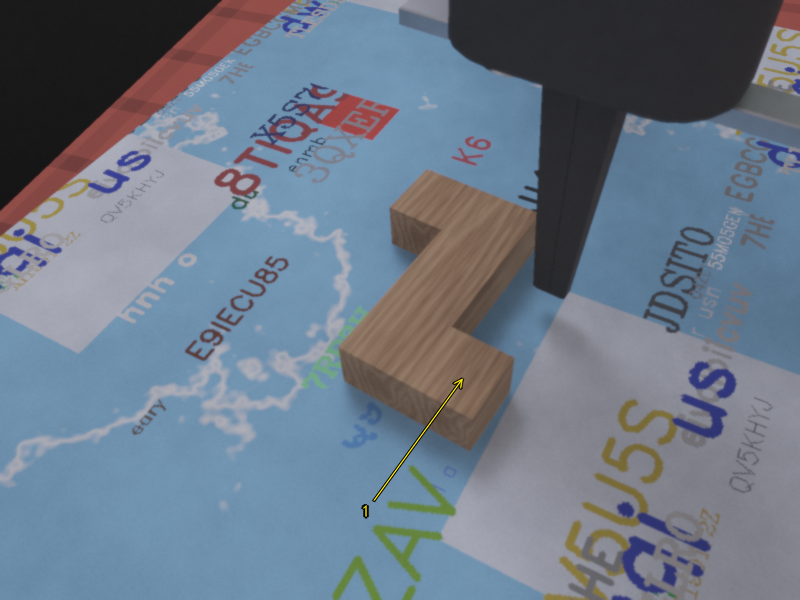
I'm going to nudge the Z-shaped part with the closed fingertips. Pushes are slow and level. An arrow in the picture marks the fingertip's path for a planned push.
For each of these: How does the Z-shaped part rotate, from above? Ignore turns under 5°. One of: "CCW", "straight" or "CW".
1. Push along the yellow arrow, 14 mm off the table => CCW
